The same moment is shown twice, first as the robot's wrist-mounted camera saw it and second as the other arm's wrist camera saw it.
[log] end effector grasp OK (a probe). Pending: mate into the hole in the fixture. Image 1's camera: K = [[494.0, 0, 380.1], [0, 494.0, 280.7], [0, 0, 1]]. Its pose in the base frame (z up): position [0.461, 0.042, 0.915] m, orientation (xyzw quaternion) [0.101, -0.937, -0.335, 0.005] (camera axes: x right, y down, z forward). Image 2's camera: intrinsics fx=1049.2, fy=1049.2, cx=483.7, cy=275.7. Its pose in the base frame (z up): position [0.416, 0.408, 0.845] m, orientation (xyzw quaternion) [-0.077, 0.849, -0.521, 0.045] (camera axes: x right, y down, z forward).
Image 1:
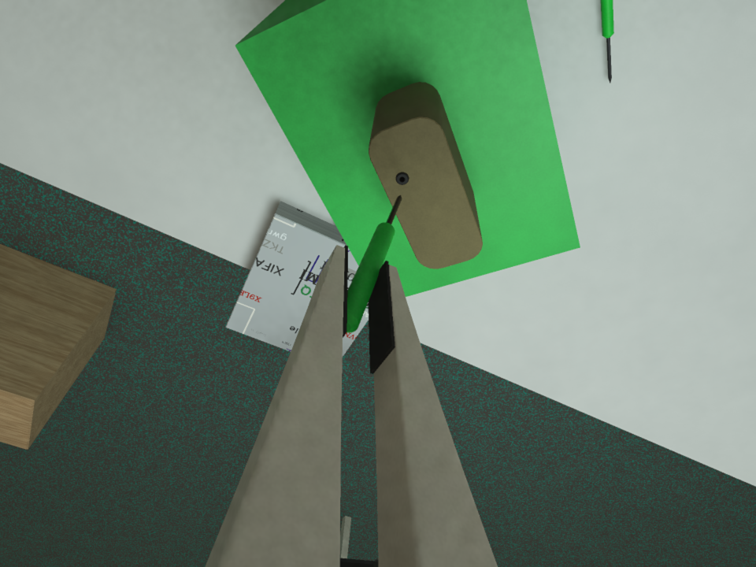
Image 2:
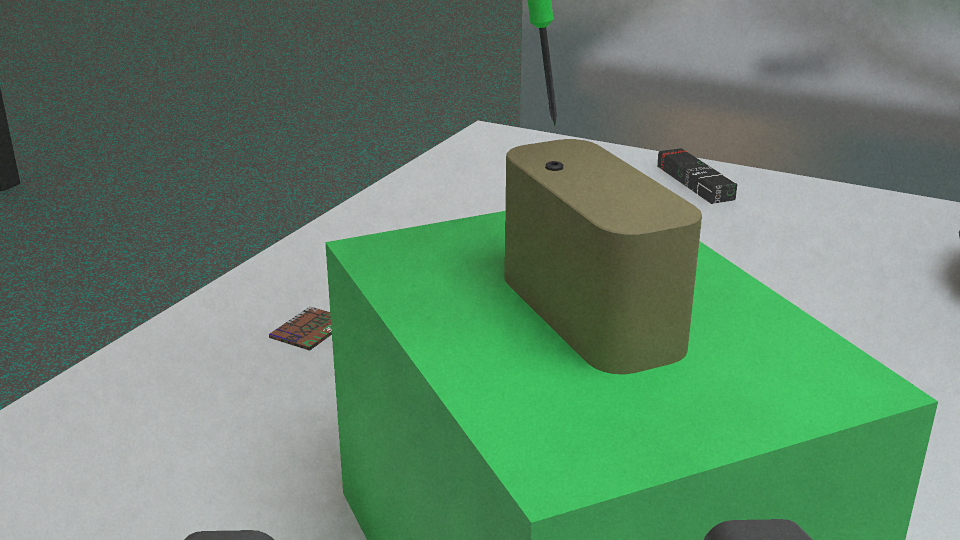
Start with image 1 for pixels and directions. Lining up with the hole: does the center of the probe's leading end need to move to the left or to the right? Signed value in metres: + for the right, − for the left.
0.000
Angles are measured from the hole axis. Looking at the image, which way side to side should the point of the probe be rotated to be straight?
Left
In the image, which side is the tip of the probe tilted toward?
Right
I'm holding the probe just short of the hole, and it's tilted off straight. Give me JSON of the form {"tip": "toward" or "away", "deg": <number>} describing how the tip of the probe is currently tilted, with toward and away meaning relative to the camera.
{"tip": "away", "deg": 5}
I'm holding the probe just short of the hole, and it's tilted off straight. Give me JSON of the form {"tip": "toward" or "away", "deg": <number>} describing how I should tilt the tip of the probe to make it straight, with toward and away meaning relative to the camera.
{"tip": "toward", "deg": 5}
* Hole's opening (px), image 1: (402, 179)
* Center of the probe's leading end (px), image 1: (400, 195)
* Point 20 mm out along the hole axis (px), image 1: (400, 205)
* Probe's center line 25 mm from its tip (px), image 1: (387, 225)
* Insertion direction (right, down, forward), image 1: [0.06, -0.63, 0.78]
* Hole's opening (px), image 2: (554, 163)
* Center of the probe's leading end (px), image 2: (554, 125)
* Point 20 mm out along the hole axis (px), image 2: (557, 94)
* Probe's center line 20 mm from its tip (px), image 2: (545, 53)
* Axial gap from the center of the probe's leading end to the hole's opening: 0.011 m
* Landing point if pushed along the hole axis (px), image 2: (553, 164)
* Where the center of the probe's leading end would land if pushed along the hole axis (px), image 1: (401, 181)
